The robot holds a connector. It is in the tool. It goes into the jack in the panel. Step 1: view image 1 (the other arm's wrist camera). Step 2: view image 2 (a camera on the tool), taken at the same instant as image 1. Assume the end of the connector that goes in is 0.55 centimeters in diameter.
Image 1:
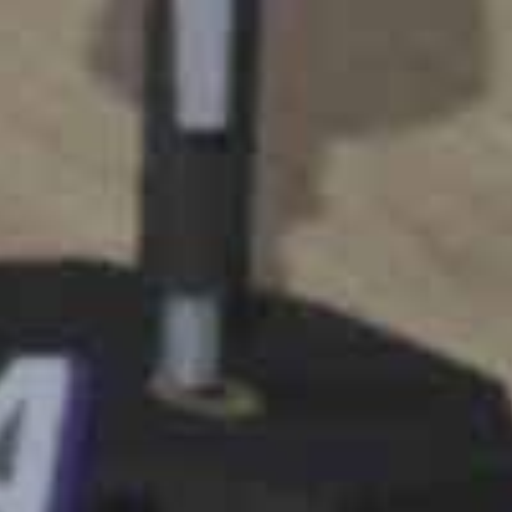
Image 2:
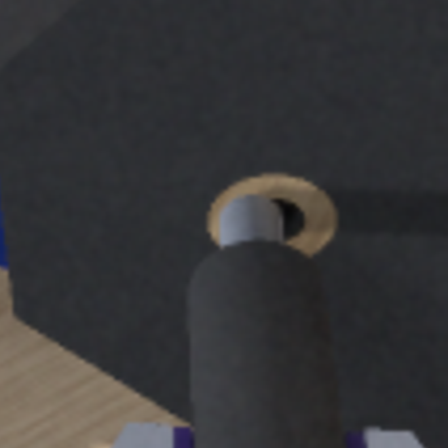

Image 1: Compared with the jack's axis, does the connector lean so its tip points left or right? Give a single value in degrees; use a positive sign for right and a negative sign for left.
9
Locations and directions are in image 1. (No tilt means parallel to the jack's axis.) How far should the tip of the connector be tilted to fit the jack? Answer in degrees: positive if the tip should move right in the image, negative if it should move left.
-9°
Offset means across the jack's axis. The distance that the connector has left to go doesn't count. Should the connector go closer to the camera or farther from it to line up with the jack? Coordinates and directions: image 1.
Farther
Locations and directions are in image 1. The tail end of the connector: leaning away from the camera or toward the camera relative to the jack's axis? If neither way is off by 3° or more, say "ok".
ok
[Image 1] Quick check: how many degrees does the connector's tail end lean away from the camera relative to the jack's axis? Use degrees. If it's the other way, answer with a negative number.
1
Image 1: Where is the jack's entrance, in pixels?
x=205, y=393
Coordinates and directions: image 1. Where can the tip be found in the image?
x=188, y=386
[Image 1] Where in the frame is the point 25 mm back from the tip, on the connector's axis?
x=198, y=142
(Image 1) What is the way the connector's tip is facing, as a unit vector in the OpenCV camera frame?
[-0.05, 0.99, 0.15]
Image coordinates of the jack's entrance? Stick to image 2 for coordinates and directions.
x=272, y=221
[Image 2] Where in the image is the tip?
x=250, y=214
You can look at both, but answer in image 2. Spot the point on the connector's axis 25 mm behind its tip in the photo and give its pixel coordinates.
x=265, y=408
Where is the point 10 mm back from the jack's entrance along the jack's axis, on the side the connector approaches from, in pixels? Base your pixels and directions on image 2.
x=275, y=304
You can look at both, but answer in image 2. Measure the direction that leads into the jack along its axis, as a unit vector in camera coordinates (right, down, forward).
[0.04, -0.72, 0.69]
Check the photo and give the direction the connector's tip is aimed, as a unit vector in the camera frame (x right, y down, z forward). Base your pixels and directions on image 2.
[0.02, -0.61, 0.79]
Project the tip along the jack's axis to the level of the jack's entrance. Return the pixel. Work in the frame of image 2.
x=250, y=206
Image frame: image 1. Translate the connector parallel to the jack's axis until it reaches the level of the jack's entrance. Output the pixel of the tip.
x=186, y=395
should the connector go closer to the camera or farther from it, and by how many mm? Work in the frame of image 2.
farther from the camera, 1.9 mm
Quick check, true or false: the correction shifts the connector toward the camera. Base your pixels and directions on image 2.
False
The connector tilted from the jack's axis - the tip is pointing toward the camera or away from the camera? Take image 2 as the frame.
Away
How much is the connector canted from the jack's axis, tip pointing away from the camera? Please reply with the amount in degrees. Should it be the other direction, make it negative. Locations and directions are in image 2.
8
